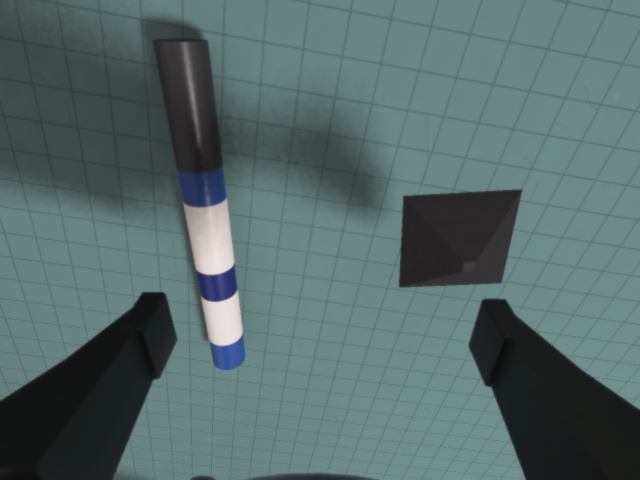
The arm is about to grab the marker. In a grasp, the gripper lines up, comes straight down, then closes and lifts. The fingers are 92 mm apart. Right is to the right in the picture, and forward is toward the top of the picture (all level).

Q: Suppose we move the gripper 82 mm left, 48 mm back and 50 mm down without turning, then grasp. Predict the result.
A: It's held firmly, and lifts cleanly.
